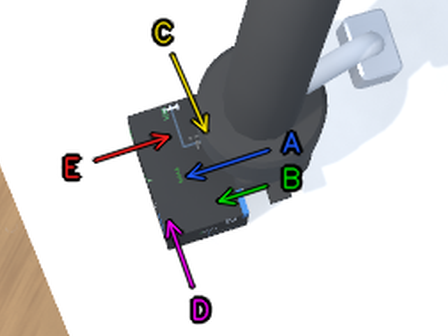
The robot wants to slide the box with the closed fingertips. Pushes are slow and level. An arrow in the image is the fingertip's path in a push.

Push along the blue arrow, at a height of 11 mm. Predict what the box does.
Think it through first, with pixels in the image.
The push goes from [268, 150] to [188, 176].
In the image, it goes mostly left.
The center of mass is at [188, 171]. Projected to the push's height, it's at [188, 176].
The push's line passes through the center of mass.
Pushing left, through the center of mass, slides it with almost no turn.
Answer: It slides along with almost no turn.
